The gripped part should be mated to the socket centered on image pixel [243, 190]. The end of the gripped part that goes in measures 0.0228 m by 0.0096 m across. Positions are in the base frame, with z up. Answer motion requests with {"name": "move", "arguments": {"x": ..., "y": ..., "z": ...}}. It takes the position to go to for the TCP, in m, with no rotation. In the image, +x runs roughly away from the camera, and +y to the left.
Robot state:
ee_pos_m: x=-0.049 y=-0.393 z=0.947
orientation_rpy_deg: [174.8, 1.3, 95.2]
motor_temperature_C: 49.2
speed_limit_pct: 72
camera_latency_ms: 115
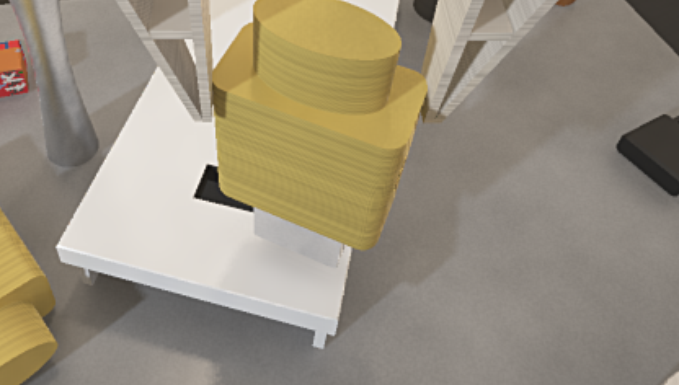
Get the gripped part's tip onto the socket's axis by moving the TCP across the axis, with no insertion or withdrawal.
{"name": "move", "arguments": {"x": -0.032, "y": -0.376, "z": 0.947}}

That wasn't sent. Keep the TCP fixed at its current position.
{"name": "move", "arguments": {"x": -0.049, "y": -0.393, "z": 0.947}}
